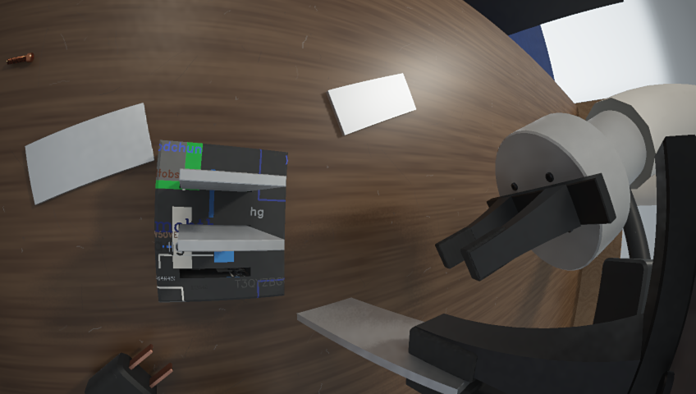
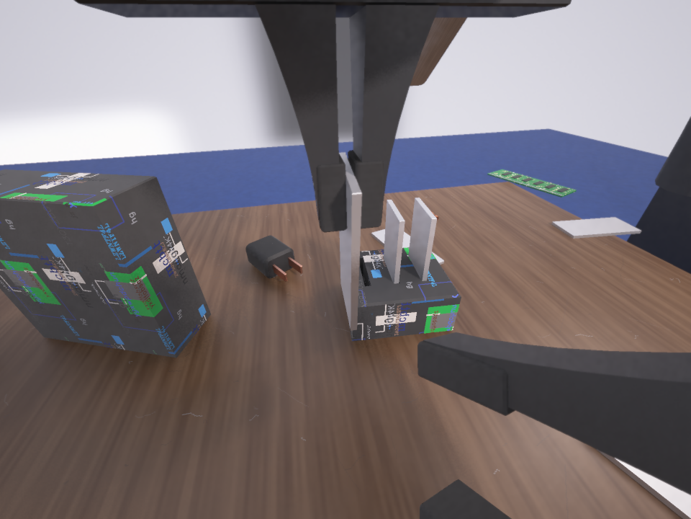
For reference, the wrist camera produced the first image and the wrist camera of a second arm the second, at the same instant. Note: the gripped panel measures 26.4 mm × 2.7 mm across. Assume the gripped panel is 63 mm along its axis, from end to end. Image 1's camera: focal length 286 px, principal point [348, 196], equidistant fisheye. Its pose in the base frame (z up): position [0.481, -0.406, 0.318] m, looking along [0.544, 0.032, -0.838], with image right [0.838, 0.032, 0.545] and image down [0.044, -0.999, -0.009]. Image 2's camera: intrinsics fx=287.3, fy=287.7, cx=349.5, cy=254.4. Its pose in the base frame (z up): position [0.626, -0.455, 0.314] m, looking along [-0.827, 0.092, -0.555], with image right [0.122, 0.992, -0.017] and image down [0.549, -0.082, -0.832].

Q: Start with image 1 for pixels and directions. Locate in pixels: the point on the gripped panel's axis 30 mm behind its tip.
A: [383, 333]
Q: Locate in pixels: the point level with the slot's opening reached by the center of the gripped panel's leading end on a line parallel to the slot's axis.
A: [311, 298]
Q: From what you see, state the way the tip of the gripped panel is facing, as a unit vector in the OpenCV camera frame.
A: [-0.67, 0.01, 0.75]
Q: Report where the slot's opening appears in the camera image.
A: [215, 273]
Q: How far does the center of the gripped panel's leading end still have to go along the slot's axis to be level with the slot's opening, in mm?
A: 12.4 mm
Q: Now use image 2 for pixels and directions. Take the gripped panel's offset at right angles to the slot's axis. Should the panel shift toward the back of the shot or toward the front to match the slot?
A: Toward the back
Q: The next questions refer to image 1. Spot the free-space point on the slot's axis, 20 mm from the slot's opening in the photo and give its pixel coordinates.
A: [223, 288]
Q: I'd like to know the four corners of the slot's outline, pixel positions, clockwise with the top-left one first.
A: [179, 268], [250, 267], [250, 276], [179, 278]
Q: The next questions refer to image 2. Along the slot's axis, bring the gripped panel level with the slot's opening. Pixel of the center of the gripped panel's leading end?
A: [348, 324]
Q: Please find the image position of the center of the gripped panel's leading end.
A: [348, 304]
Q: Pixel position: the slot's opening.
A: [364, 271]
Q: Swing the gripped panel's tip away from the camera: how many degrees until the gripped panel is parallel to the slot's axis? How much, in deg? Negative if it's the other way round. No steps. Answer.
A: -8.6
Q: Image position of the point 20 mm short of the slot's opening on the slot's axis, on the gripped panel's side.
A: [364, 241]
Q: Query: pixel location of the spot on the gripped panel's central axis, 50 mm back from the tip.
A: [348, 209]
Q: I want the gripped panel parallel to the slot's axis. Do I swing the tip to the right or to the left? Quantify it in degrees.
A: Right, 1.4 degrees
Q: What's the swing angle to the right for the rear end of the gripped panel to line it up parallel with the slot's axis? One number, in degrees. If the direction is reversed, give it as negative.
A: -1.4
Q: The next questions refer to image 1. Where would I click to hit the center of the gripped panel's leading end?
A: [325, 308]
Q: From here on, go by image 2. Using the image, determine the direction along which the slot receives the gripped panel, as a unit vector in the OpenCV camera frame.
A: [0.02, 0.83, 0.55]
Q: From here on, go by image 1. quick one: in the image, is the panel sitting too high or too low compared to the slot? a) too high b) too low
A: b
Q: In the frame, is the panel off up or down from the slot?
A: down
